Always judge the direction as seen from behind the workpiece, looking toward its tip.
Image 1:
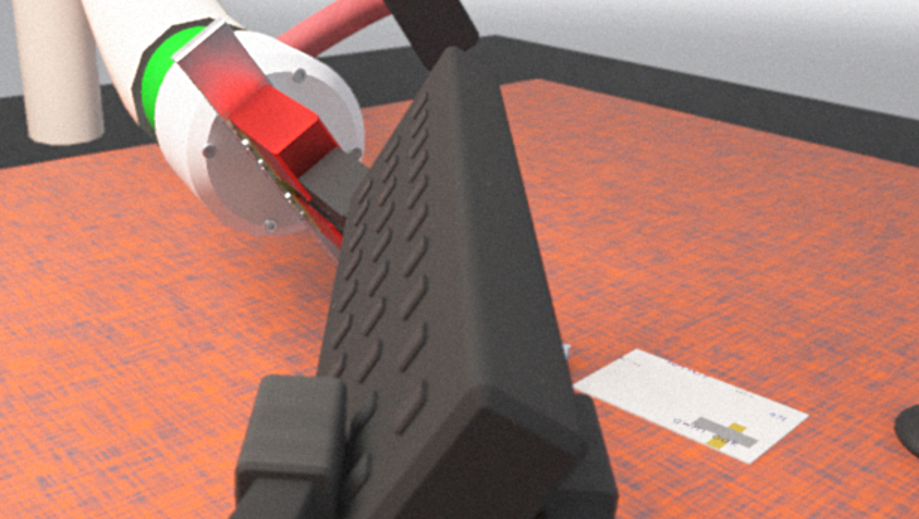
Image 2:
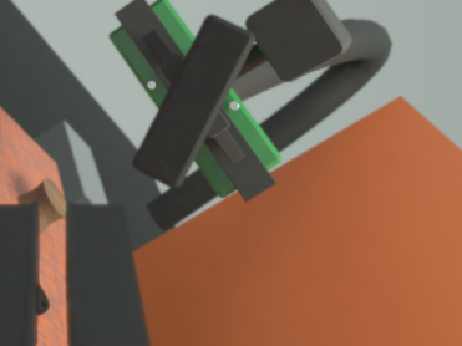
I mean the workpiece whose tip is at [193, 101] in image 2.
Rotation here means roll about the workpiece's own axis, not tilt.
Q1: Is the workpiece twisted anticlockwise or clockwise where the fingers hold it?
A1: Clockwise

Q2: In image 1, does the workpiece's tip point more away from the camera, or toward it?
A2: Away

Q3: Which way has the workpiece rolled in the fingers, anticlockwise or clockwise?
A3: Clockwise
